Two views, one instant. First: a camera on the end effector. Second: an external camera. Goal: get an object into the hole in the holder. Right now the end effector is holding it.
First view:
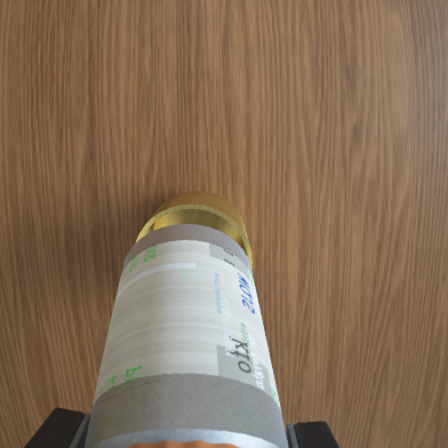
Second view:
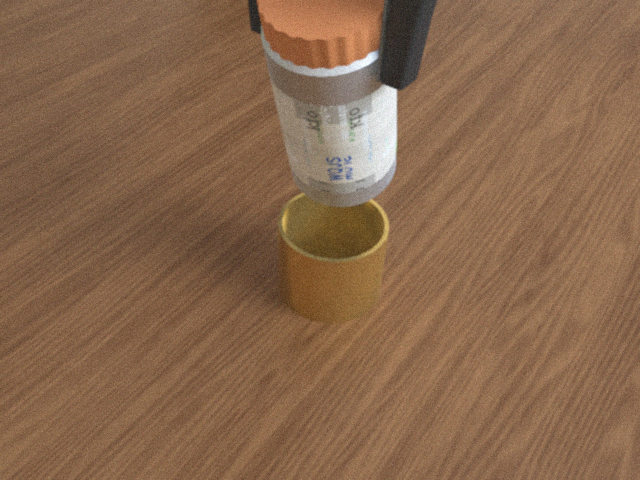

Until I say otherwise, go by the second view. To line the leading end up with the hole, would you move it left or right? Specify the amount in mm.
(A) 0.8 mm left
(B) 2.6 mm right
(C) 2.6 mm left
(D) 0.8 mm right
C
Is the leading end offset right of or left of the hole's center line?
Right
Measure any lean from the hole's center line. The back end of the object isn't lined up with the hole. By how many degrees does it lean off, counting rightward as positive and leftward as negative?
-6.4°
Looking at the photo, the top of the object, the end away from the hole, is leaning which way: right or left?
left
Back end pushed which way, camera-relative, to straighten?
Away from the camera.
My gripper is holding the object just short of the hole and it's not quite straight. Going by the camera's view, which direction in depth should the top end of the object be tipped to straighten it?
Away from the camera
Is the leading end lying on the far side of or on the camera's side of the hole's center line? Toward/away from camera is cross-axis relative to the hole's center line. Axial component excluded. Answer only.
Far side
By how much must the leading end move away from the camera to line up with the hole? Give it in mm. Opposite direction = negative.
-3.9
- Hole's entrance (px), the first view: [192, 262]
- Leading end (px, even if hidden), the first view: [187, 275]
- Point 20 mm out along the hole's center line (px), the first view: [188, 277]
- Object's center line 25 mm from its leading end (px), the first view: [186, 322]
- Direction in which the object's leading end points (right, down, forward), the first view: [-0.05, -0.28, 0.96]
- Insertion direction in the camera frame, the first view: [0.01, 0.03, 1.00]
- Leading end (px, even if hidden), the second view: [343, 165]
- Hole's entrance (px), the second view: [333, 222]
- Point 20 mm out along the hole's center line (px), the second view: [335, 188]
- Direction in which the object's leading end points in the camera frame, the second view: [0.10, 0.50, 0.86]
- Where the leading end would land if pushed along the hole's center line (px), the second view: [339, 217]
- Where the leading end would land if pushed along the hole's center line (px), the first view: [192, 252]
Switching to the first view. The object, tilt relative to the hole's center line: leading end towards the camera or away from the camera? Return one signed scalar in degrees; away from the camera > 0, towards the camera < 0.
-16.8
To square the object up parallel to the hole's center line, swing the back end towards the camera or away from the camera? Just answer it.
Towards
